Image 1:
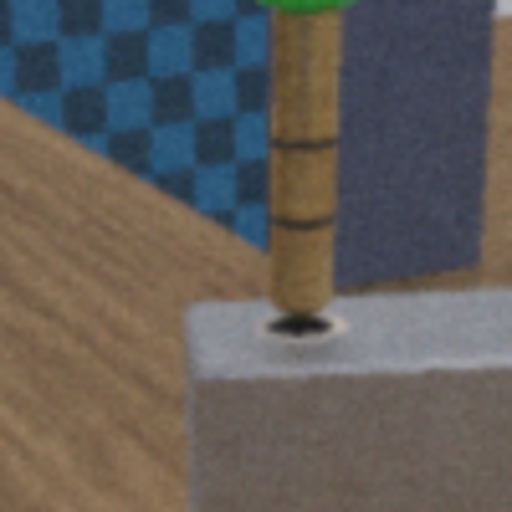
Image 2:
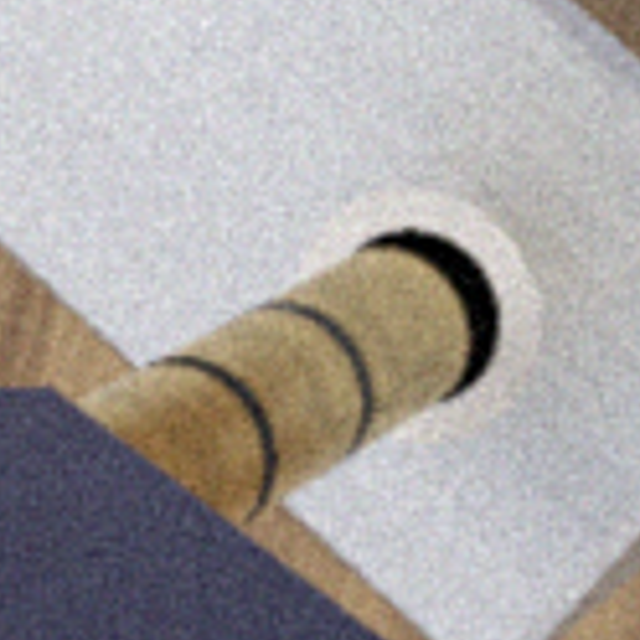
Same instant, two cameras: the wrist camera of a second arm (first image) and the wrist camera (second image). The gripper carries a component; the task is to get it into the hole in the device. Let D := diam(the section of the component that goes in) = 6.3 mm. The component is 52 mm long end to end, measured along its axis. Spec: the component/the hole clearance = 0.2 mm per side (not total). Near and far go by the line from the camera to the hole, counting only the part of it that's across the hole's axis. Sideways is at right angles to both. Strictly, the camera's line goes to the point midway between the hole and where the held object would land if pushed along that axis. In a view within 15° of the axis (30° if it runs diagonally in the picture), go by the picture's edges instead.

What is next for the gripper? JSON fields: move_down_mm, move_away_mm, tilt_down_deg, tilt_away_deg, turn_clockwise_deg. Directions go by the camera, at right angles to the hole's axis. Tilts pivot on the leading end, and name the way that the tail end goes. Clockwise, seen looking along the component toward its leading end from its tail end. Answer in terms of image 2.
{"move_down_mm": 0.0, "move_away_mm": 0.0, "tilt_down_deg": 0, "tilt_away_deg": -1, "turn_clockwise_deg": 0}
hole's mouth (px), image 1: [299, 326]
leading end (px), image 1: [300, 310]
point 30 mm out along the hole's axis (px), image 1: [303, 17]
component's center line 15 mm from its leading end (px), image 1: [303, 160]
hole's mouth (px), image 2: [415, 317]
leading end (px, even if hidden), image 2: [396, 327]
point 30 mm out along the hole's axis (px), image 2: [32, 549]
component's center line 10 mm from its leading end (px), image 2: [276, 397]
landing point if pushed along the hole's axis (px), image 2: [414, 316]
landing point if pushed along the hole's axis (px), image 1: [300, 326]
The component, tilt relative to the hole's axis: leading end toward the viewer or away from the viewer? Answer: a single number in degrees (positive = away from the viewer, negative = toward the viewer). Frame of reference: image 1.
-1.0
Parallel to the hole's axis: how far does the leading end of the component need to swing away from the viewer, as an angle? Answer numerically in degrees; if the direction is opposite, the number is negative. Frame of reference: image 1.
1.0
